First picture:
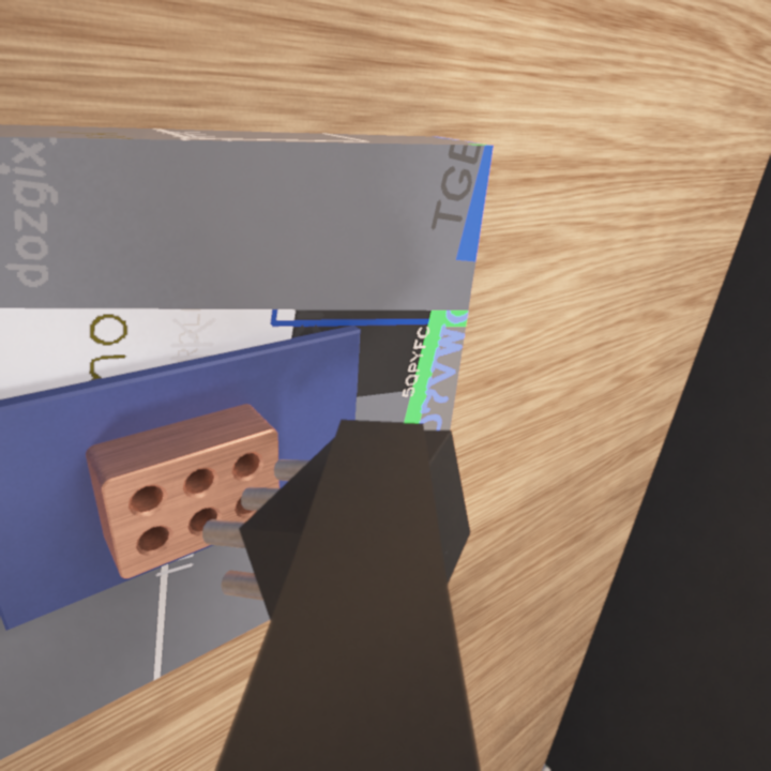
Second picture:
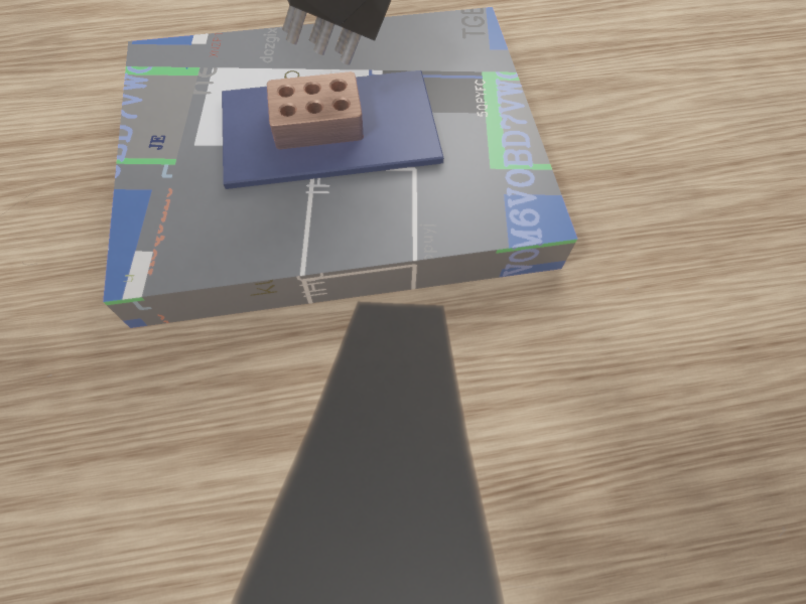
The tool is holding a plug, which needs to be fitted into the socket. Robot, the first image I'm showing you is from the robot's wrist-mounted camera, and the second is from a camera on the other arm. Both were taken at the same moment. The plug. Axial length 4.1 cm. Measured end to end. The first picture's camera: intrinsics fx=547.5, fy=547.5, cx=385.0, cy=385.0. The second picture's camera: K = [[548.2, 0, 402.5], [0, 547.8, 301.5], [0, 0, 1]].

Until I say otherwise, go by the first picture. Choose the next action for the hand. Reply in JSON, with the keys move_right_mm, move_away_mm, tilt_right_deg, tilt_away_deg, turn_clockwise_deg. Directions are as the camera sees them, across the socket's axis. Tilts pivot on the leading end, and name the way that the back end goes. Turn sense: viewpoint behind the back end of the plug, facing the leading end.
{"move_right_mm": -6.9, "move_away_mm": 4.8, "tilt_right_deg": -34, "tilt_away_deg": 8, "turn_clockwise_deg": 3}
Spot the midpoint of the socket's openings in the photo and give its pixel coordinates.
[203, 502]
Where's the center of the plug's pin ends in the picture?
[256, 522]
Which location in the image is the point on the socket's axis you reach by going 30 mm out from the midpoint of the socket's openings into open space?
[258, 584]
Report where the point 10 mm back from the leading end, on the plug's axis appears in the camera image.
[294, 525]
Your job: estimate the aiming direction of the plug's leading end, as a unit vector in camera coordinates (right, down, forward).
[-0.90, 0.05, 0.44]
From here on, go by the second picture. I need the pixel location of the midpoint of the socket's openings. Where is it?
[313, 97]
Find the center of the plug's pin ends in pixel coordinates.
[316, 47]
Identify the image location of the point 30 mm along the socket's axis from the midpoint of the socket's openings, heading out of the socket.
[303, 38]
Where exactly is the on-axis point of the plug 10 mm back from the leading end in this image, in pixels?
[324, 23]
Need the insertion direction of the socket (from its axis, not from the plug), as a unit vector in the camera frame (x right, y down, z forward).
[-0.01, 0.46, 0.89]
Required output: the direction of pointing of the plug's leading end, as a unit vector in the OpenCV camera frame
[-0.43, 0.72, 0.55]
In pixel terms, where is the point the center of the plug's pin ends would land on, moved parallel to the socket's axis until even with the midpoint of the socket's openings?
[322, 85]
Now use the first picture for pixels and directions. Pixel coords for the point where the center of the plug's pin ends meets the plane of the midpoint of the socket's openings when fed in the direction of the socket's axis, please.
[219, 473]
